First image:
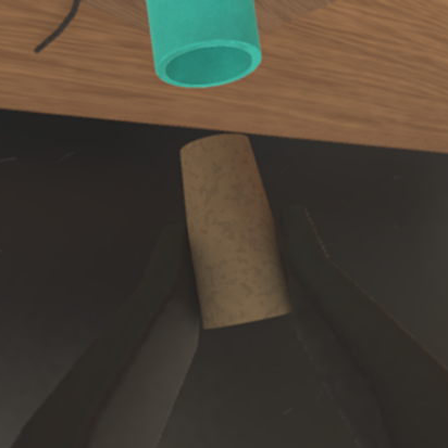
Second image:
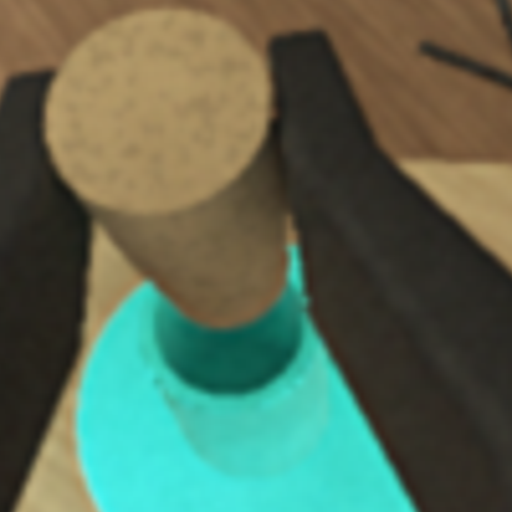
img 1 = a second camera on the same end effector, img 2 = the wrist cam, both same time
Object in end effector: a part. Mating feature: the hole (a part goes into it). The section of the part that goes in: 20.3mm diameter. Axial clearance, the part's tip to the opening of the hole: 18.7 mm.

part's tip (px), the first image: [214, 145]
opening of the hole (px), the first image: [209, 66]
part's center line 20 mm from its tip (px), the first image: [230, 228]
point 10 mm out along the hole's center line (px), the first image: [214, 107]
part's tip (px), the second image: [224, 263]
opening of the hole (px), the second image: [228, 322]
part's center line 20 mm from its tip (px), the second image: [196, 199]
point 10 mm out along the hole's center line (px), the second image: [221, 297]
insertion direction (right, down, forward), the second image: [0.15, 0.43, 0.89]
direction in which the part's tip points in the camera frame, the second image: [0.20, 0.43, 0.88]
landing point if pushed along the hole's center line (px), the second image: [237, 312]
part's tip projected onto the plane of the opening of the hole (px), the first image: [204, 70]

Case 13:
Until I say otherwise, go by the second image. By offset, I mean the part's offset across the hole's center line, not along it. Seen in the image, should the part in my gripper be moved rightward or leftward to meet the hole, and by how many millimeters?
Leftward, 1.6 mm

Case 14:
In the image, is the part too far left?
No

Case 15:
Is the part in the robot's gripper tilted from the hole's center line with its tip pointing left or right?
right

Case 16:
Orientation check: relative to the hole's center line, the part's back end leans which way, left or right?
left

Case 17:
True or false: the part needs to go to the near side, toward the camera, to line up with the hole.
True

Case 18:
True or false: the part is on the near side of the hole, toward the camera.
False

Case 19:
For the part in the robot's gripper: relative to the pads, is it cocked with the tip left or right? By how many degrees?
3° right

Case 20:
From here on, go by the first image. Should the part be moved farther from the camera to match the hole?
No

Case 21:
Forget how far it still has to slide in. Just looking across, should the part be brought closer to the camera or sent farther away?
closer

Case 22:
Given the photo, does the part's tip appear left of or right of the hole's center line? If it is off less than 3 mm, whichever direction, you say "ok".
ok

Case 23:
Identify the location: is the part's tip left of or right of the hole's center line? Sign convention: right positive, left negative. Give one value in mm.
-1.3

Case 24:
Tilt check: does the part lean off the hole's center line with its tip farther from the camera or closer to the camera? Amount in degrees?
0°

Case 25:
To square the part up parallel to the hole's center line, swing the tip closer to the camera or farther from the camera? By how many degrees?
0°
